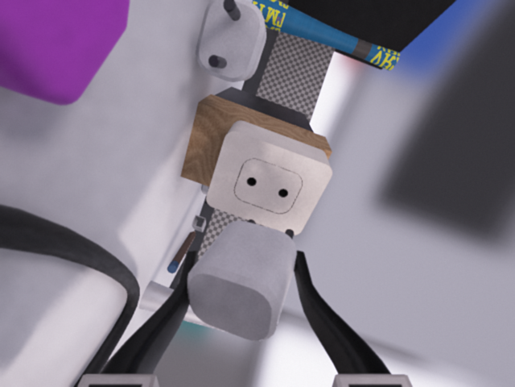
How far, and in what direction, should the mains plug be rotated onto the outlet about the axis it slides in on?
15 degrees clockwise

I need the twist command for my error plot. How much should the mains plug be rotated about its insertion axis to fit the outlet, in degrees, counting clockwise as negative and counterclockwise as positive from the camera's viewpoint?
-15°

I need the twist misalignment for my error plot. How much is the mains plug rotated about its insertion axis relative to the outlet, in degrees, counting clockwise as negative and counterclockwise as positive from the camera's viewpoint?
15°

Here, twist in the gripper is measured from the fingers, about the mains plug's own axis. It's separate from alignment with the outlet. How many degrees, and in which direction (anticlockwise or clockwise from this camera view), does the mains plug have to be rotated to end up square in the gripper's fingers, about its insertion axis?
4°, anticlockwise

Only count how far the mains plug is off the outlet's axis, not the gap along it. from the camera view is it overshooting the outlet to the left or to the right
to the right

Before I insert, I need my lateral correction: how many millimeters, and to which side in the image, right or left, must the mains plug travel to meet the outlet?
4 mm, left

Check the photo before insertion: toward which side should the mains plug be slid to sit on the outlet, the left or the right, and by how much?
The left, 4 mm

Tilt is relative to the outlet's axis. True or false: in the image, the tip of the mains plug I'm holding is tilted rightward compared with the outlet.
True

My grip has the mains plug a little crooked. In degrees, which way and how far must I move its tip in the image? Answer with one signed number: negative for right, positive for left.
13°

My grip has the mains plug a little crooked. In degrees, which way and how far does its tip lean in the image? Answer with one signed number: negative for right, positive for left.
-13°

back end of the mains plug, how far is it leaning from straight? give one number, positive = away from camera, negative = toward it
-3°

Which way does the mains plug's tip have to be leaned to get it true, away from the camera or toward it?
Toward

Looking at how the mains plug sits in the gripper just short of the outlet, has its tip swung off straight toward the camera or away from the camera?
Its tip has swung 3° away from the camera.

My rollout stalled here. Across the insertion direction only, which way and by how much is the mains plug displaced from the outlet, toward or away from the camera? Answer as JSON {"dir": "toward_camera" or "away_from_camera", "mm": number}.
{"dir": "away_from_camera", "mm": 7}

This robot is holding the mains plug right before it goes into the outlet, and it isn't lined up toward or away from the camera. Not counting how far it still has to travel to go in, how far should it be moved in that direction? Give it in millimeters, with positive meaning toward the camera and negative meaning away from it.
+7 mm
